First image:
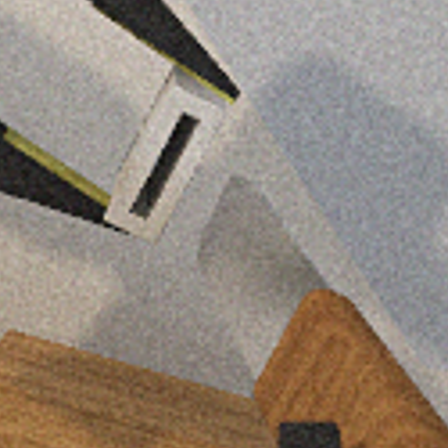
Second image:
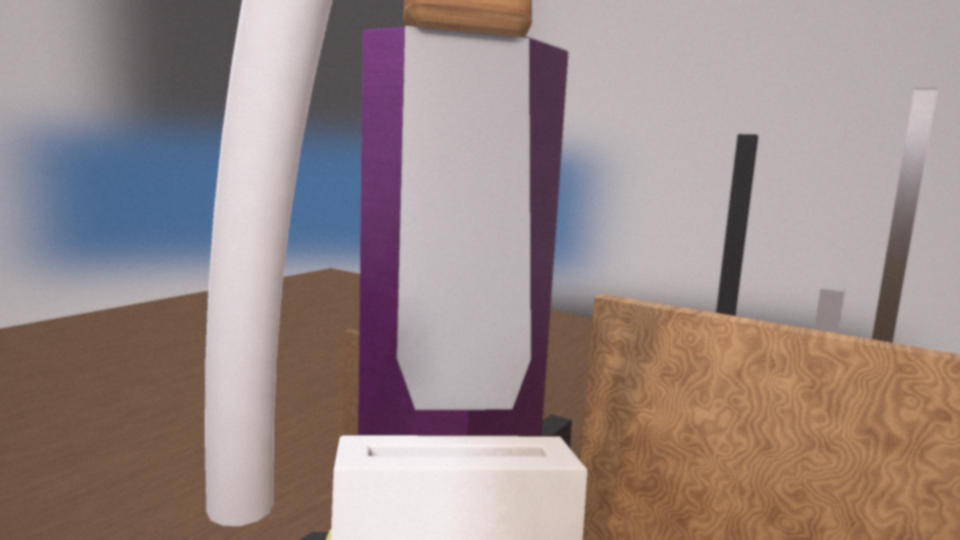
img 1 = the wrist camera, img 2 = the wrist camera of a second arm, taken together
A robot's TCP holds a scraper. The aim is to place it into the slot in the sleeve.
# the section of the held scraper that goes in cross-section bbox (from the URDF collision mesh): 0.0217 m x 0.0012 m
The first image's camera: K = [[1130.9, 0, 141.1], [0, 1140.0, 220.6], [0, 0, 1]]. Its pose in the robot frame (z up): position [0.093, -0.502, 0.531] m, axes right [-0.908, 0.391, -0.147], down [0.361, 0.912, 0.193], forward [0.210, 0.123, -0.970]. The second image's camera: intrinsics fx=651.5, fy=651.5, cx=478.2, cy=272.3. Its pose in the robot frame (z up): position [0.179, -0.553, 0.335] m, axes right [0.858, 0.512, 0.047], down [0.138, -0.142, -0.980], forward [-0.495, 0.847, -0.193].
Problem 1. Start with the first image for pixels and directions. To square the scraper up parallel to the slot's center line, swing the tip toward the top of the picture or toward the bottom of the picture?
down

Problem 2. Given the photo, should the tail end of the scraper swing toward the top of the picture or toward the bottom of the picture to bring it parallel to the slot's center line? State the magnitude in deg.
up, 5°

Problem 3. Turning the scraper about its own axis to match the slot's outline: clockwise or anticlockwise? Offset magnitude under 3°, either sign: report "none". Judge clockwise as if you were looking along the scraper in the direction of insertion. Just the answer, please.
none

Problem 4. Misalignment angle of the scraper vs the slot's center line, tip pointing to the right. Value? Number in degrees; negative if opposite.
-12

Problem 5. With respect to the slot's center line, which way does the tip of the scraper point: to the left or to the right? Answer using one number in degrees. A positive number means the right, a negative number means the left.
-12

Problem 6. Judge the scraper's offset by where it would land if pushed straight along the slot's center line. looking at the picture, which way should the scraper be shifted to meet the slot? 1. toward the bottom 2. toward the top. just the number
2

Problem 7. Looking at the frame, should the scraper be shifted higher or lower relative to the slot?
Higher
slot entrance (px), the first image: (164, 167)
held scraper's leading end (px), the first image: (215, 208)
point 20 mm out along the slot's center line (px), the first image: (161, 190)
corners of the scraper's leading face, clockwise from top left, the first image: (231, 176), (233, 177), (200, 240), (198, 239)
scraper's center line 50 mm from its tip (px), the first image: (277, 308)
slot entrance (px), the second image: (458, 450)
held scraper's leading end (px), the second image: (464, 409)
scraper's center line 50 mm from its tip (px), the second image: (466, 112)
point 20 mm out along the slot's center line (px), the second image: (466, 308)
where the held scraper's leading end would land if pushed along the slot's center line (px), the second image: (463, 420)
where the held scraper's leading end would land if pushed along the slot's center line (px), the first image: (215, 206)
